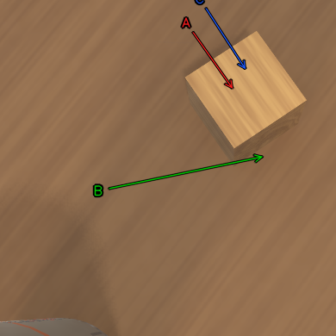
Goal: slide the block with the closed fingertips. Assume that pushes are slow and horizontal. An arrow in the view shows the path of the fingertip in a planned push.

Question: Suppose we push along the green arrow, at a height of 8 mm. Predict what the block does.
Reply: It slides, and turns counterclockwise by about 40° (seen from above).
